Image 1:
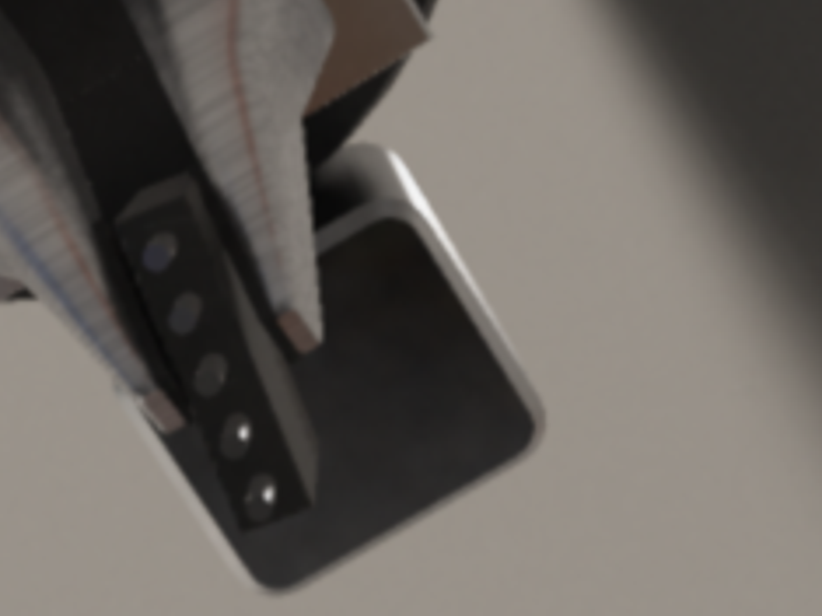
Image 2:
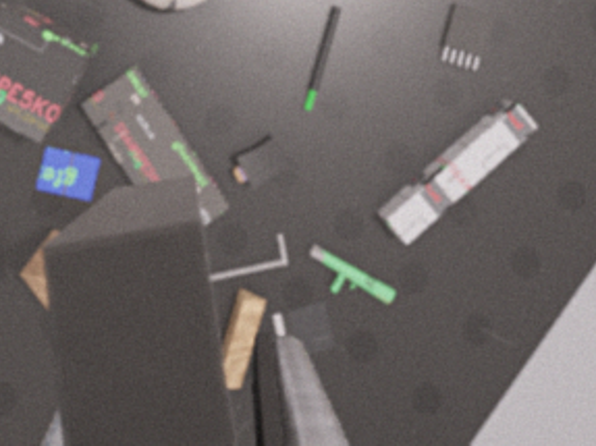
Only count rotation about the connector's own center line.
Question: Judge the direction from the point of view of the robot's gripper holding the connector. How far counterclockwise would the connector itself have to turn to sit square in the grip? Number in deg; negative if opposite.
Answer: -9

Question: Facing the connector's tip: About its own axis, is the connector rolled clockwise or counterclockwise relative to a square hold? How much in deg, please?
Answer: clockwise, 9°

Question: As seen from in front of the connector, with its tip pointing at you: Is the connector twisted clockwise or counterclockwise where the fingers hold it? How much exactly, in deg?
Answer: clockwise, 9°

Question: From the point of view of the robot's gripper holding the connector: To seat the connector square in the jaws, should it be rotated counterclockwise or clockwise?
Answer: clockwise
